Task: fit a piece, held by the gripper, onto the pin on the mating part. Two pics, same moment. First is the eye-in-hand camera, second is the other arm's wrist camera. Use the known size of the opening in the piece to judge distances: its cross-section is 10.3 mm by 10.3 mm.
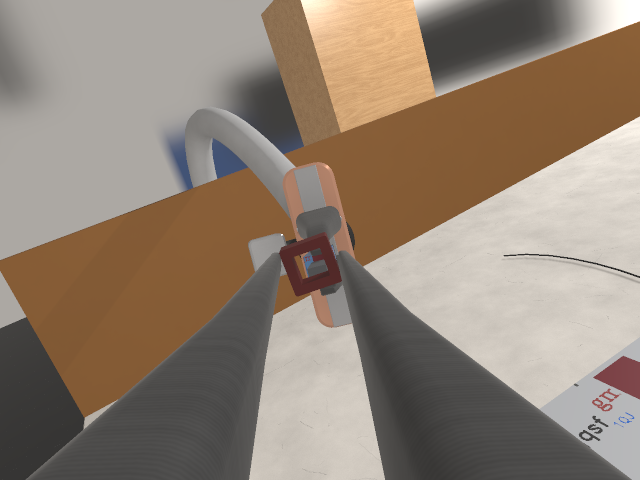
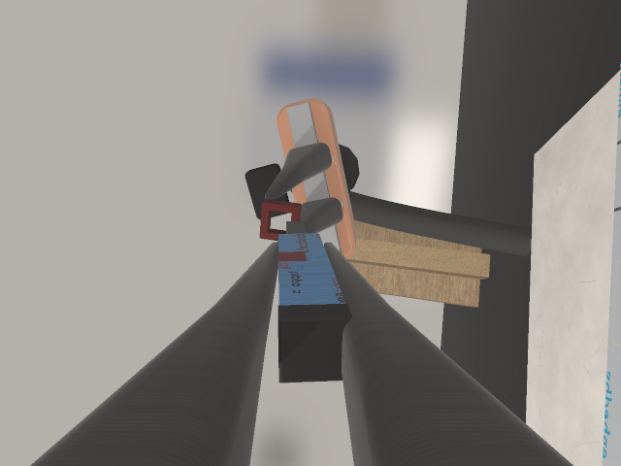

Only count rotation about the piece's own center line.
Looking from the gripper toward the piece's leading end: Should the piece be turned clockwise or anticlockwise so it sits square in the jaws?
clockwise
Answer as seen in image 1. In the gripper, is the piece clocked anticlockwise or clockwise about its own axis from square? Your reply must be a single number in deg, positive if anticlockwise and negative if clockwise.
19
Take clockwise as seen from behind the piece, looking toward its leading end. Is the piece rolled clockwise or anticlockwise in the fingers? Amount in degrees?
anticlockwise, 19°
